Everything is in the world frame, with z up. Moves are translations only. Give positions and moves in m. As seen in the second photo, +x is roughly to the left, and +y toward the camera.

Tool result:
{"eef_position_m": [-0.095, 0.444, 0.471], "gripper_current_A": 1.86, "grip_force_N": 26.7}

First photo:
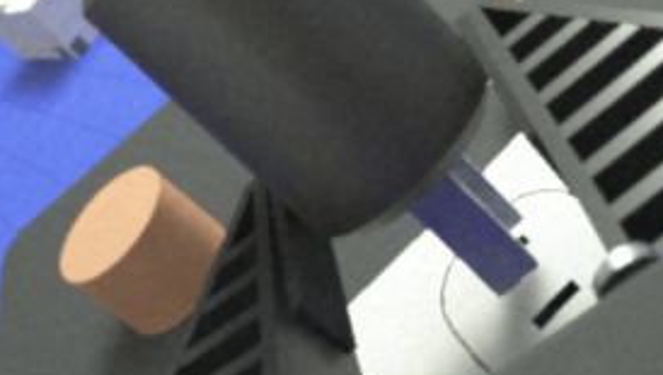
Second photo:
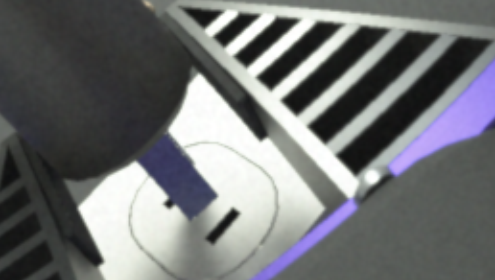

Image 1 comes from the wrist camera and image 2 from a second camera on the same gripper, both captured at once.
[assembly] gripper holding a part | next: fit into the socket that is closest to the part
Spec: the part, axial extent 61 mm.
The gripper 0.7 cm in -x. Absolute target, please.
[-0.102, 0.444, 0.471]
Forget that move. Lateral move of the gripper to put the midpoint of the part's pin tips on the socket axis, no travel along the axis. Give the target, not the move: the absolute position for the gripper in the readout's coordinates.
[-0.094, 0.443, 0.471]
